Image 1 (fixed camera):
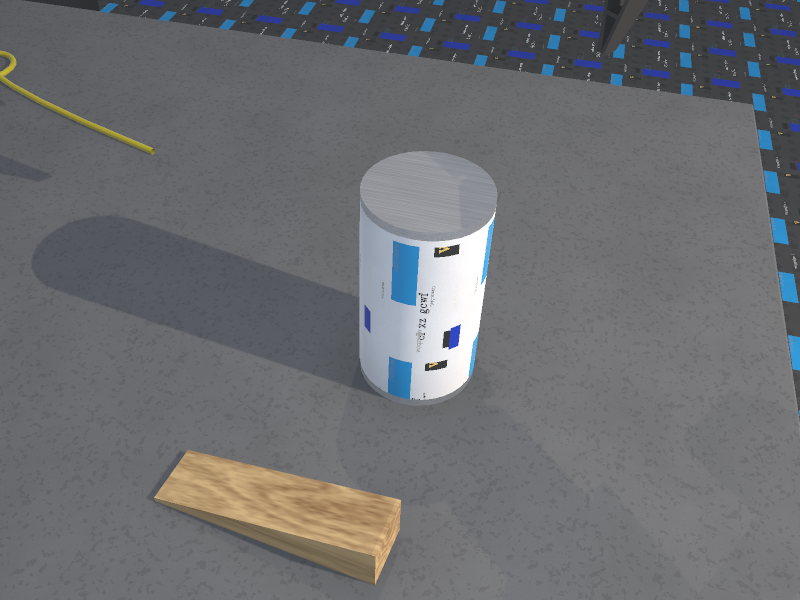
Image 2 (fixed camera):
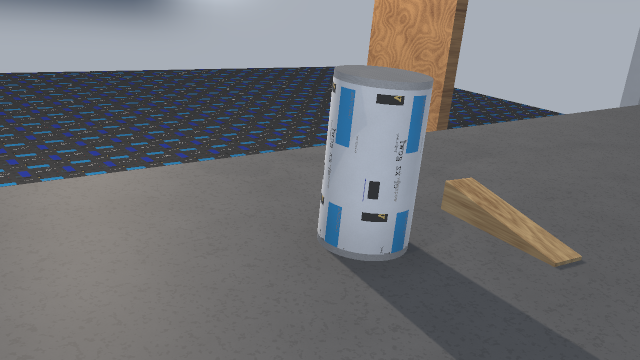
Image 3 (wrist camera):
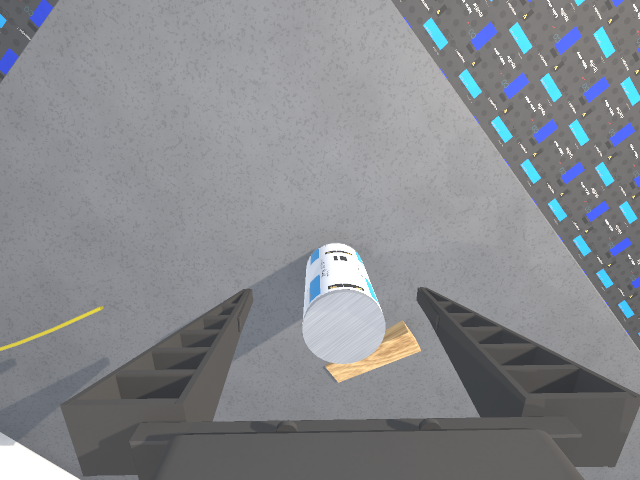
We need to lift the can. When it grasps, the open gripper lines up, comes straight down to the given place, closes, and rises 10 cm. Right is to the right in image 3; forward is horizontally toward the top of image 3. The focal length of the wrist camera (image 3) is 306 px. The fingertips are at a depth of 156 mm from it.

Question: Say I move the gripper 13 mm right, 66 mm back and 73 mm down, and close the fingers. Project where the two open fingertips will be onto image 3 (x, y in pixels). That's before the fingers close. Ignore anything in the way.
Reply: (292, 325) and (396, 324)

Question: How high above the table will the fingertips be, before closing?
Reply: 118 mm

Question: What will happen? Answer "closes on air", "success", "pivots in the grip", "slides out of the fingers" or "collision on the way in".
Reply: success

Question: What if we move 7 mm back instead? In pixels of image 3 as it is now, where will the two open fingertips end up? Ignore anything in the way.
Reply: (253, 307) and (415, 306)

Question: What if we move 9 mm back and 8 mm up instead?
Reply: (250, 320) and (420, 318)

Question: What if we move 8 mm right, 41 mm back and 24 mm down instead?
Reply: (277, 335) and (410, 334)

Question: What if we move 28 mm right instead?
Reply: (307, 294) and (470, 293)
